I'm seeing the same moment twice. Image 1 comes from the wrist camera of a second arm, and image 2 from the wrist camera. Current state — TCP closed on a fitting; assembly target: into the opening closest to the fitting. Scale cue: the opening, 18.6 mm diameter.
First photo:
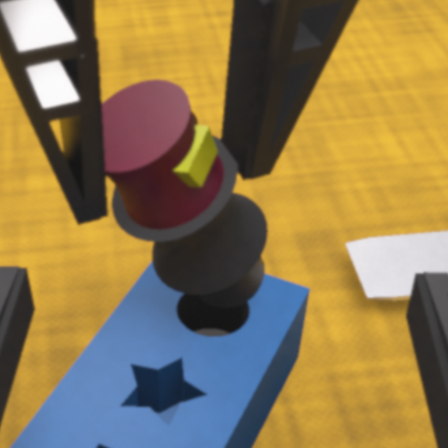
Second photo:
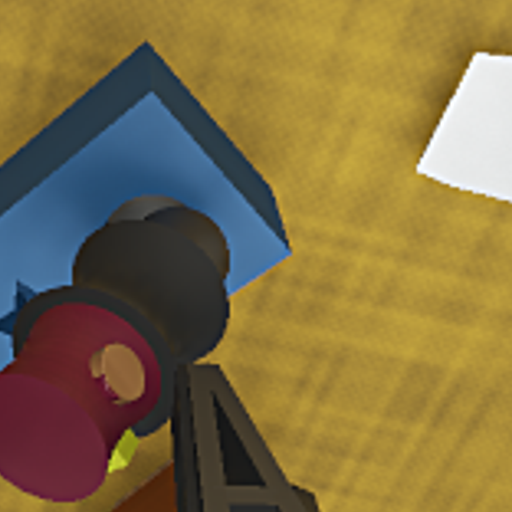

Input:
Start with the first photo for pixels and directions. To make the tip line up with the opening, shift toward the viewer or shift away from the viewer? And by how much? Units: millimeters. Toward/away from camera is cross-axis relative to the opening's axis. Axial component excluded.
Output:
4.4 mm toward
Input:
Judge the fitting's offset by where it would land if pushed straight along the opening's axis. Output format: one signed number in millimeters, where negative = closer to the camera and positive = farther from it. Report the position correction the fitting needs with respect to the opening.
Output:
-4.4
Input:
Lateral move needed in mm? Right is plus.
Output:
-4.5 mm
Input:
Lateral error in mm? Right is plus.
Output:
4.5 mm
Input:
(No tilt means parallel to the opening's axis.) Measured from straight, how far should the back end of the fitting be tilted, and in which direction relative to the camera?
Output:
14°, away from the camera
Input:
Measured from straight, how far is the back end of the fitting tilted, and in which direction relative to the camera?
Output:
14°, toward the camera
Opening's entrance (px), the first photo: [213, 309]
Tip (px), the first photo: [232, 280]
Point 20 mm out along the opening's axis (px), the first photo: [215, 251]
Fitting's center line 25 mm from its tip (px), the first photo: [197, 224]
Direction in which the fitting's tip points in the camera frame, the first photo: [0.40, 0.49, 0.77]
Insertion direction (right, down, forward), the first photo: [0.03, 0.70, 0.72]
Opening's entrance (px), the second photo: [151, 240]
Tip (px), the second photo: [186, 246]
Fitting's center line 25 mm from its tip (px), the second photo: [130, 317]
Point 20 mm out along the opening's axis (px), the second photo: [155, 294]
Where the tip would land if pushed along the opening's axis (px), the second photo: [184, 230]
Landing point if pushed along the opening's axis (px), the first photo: [231, 297]
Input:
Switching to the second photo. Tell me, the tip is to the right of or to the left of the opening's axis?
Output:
Right
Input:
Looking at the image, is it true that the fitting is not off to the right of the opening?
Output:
No
